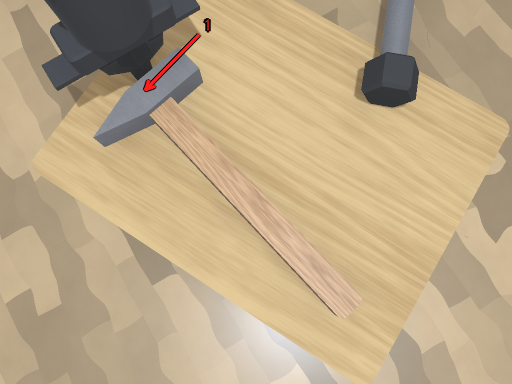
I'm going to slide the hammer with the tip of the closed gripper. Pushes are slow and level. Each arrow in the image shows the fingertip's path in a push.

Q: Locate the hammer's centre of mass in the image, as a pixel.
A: [167, 108]
